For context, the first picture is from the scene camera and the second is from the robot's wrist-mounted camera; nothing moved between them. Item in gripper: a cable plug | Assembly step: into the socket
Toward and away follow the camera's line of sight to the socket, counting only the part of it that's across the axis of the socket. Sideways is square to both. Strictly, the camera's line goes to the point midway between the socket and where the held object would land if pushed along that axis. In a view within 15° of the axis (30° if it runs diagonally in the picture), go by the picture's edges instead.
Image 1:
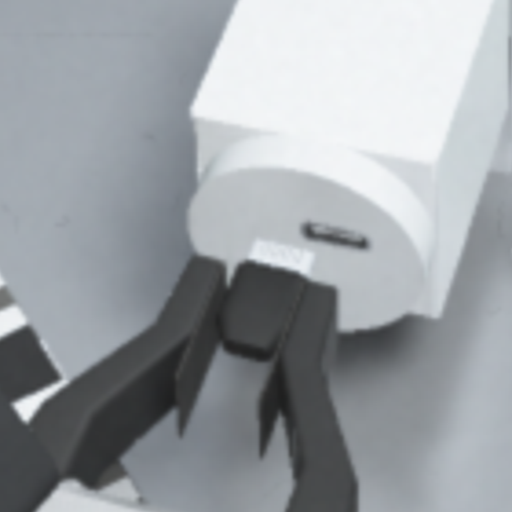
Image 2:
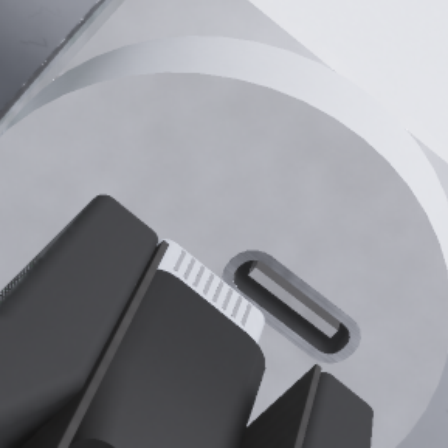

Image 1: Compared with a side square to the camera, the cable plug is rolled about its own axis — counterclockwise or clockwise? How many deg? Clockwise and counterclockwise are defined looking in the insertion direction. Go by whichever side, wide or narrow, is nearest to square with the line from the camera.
Counterclockwise, 14°
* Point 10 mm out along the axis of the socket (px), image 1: (323, 271)
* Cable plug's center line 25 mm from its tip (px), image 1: (250, 339)
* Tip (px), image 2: (205, 288)

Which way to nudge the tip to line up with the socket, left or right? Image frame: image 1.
Right

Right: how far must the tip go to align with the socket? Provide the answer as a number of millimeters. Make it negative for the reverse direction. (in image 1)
9.8
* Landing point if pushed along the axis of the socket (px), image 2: (221, 250)
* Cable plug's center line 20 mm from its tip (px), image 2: (148, 418)
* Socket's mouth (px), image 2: (292, 307)

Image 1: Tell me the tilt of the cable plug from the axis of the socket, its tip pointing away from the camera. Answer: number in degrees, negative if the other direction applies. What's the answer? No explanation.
0

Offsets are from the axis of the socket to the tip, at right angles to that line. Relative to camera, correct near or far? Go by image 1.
Near
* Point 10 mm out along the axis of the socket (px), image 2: (273, 365)
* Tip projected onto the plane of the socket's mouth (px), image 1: (293, 227)
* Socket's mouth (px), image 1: (336, 237)
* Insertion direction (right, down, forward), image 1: [0.28, -0.66, 0.69]
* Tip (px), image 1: (284, 251)
